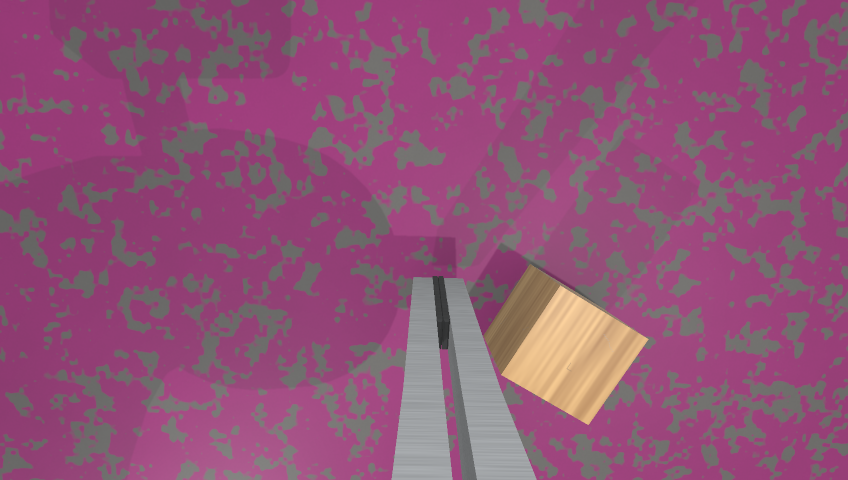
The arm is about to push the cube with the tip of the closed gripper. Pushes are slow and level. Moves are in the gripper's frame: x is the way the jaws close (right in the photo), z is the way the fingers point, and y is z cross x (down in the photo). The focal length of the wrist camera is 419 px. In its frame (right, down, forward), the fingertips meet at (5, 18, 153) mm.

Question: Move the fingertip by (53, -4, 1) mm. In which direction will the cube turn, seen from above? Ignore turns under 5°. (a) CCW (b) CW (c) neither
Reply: b

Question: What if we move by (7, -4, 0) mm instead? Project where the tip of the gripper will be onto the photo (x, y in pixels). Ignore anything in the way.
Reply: (458, 279)
